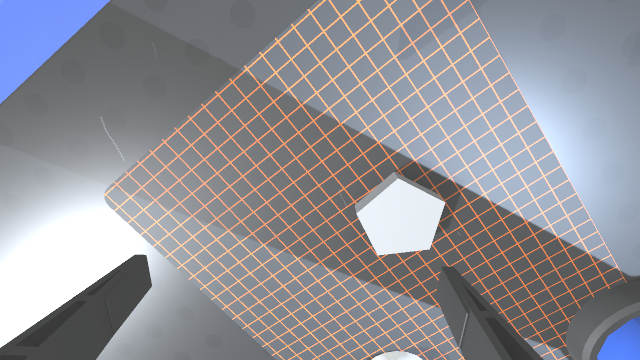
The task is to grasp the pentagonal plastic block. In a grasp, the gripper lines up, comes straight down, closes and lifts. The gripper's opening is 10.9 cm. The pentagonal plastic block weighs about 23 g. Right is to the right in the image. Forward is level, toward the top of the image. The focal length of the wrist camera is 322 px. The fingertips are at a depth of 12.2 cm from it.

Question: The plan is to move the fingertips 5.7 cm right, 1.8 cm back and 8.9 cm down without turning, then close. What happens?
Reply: It's held firmly, and lifts cleanly.

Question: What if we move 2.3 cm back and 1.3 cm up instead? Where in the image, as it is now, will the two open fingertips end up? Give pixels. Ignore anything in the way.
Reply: [143, 344] and [441, 356]

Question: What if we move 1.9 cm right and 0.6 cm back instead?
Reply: [202, 285] and [486, 296]

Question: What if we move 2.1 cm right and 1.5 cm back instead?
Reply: [208, 304] and [486, 315]

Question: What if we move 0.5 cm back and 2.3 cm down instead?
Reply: [177, 248] and [420, 258]
